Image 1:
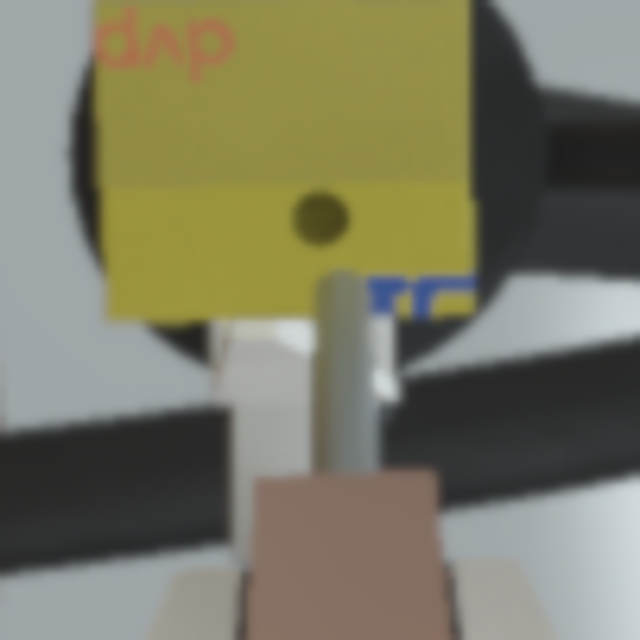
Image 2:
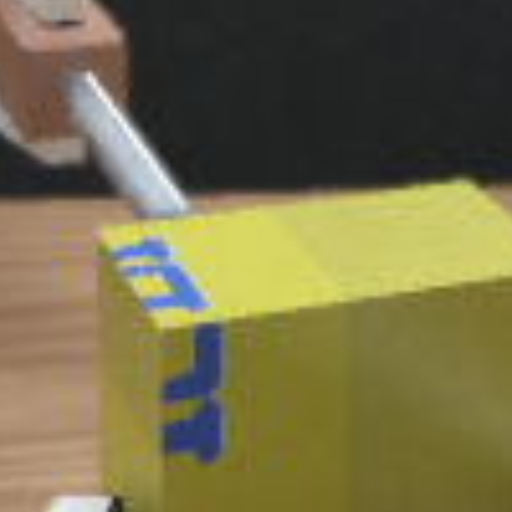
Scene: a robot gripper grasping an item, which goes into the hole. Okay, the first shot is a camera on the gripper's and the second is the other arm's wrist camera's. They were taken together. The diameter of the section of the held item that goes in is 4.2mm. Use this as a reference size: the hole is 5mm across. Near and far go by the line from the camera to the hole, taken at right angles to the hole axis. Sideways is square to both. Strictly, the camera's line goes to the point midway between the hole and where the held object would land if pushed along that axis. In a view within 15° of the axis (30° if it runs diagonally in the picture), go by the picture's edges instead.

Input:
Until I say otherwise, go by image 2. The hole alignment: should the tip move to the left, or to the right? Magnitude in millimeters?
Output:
3.4 mm left

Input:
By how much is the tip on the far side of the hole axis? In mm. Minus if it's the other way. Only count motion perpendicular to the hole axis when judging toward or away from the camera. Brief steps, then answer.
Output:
Image 2: tip at [176, 232], hole at [221, 373]
Image 1: tip at [340, 293], hole at [320, 219]
Let g be the gap along the axis, d the offset away from image 2's camera, and s the offset to the right in image 2
s ≈ 3.4 mm
In image 2 it looks 11.8 mm out along the axis: 0.51 g - 0.86 d + 0.02 s = 11.8
In image 1 it looks 1.8 mm across the axis (right is positive): -0.89 d + 0.46 s = 1.8
Solving: g = 22.6 mm, d = -0.3 mm
Final answer: -0.3
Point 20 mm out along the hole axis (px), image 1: [314, 313]
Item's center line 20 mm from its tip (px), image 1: [343, 412]
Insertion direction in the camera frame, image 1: [-0.04, -0.23, 0.97]
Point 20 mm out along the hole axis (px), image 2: [152, 271]
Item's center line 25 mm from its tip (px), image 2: [106, 134]
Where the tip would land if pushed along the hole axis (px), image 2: [258, 342]
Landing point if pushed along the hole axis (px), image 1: [344, 187]

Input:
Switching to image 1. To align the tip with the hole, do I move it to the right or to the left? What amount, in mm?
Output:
1.9 mm left

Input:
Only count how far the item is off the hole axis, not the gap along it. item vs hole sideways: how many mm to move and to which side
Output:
1.9 mm, left

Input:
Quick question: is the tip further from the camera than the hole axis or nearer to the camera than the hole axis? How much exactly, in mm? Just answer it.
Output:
2.9 mm nearer
